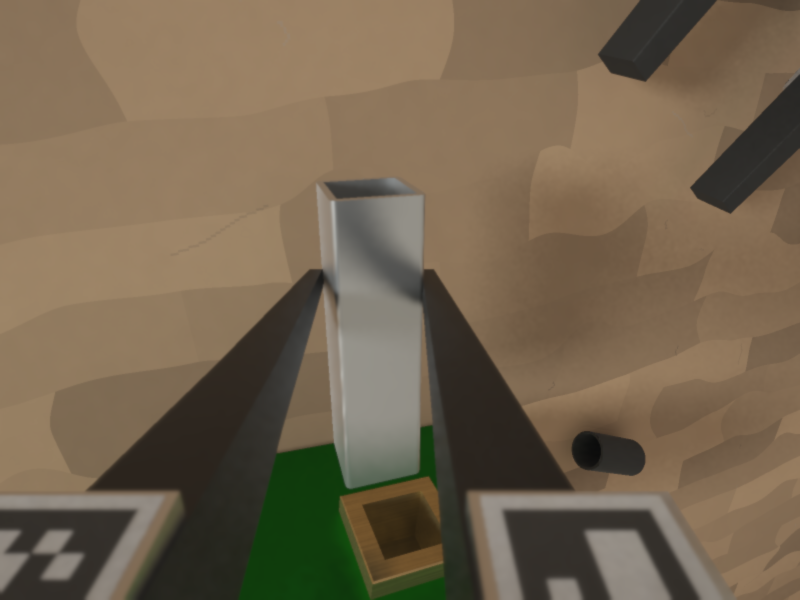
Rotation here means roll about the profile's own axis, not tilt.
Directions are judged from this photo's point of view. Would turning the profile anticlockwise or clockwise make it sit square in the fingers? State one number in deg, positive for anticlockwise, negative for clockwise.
-17
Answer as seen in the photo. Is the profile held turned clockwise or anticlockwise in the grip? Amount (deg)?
17° anticlockwise
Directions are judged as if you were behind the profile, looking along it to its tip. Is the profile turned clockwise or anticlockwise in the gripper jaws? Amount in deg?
17° anticlockwise
